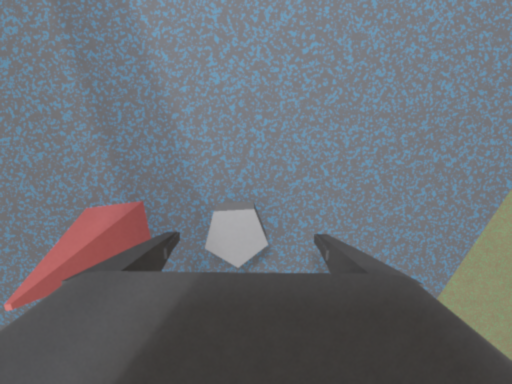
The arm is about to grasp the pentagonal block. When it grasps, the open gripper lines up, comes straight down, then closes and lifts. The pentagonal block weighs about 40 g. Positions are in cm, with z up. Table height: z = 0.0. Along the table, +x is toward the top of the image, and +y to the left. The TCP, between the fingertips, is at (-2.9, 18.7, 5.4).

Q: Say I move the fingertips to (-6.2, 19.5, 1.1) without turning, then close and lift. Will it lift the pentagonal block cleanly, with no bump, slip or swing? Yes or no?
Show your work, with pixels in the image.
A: Open fingertips: (186, 254) and (290, 255)
Their height above the table: 1.1 cm
Way in: clear.
The fingers overlap it by 1.7 cm from their tips.
They meet a corner or a slope.
That's too steep for friction to hold.
Answer: No

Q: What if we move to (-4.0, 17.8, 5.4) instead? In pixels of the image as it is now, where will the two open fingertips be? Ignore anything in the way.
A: (194, 251) and (326, 252)

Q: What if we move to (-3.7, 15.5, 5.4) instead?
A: (229, 247) and (360, 248)
